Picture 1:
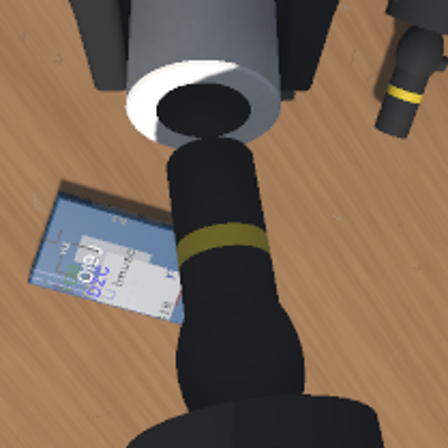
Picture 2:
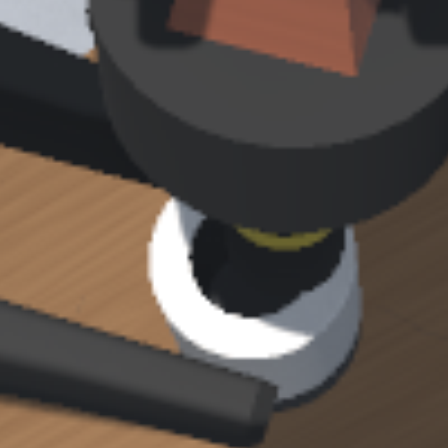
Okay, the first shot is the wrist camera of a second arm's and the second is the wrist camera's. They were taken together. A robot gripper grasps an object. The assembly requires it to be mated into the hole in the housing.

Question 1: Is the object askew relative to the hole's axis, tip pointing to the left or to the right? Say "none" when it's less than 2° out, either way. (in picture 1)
left
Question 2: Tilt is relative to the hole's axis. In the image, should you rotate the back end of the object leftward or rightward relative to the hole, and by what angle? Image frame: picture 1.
Leftward, 6.9°
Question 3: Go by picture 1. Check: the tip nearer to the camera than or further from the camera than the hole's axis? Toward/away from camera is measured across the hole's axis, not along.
further
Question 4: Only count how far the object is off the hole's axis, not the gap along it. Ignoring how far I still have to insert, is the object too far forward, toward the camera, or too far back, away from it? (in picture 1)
It's too far back.
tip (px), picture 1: [209, 159]
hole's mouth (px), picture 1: [203, 111]
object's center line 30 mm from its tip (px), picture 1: [247, 411]
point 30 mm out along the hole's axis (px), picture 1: [204, 354]
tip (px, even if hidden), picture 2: [284, 242]
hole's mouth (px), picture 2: [252, 255]
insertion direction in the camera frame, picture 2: [0.05, 0.36, 0.93]
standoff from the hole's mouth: 5 mm
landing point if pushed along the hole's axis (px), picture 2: [287, 257]
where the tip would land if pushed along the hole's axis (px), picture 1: [208, 125]
